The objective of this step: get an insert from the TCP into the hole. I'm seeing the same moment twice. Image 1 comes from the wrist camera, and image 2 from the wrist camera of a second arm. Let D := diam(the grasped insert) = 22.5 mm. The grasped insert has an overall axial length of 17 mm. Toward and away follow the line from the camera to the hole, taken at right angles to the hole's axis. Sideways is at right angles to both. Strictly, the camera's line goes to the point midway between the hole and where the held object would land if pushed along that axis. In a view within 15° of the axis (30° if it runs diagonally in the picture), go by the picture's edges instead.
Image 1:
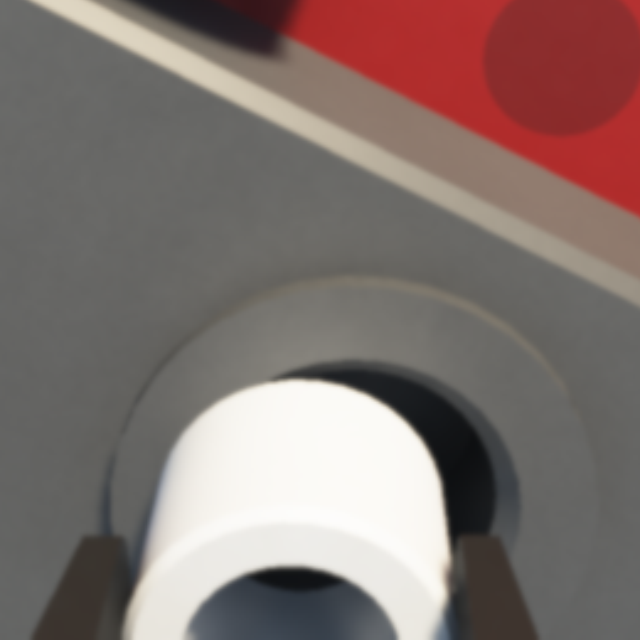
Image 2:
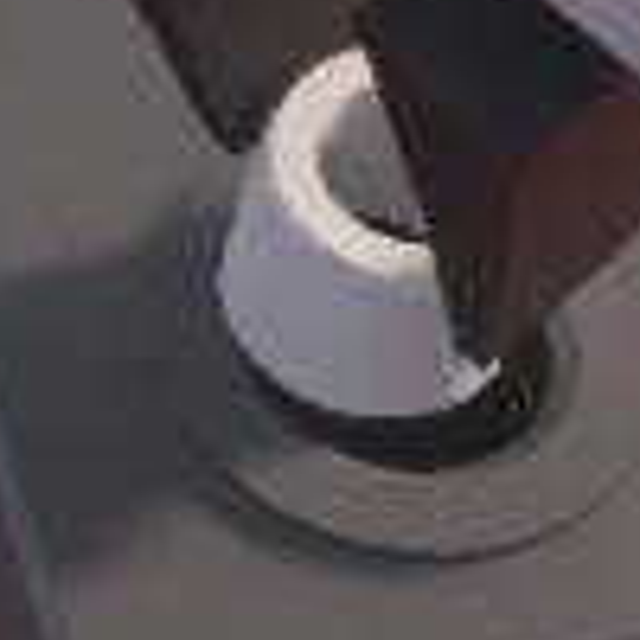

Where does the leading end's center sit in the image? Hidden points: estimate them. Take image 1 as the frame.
(299, 510)
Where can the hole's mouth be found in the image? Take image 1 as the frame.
(354, 511)
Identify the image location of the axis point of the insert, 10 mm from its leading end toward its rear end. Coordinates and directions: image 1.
(295, 595)
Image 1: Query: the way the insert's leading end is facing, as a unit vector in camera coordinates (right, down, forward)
[0.00, -0.23, 0.97]
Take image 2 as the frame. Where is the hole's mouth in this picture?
(407, 331)
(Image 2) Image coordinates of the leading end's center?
(368, 292)
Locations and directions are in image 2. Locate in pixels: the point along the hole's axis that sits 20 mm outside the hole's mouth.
(470, 174)
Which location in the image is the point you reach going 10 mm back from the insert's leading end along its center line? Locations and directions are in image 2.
(397, 216)
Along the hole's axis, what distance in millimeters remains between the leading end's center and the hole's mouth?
0 mm
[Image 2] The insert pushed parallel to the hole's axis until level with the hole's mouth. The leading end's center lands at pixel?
(368, 293)
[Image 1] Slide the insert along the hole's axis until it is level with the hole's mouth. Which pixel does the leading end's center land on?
(299, 509)
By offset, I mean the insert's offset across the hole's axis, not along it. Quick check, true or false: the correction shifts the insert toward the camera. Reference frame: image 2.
True
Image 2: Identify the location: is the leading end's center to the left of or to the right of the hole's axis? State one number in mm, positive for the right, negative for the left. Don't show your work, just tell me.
-4
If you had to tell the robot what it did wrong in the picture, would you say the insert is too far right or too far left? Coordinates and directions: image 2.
I'd say it's too far left.
